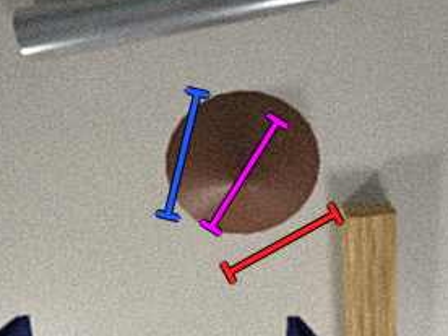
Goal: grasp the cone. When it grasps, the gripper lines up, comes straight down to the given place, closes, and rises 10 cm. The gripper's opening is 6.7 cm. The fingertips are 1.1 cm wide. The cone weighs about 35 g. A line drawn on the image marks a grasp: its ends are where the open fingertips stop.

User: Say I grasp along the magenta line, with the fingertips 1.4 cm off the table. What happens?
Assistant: It slips out of the fingers as they lift.
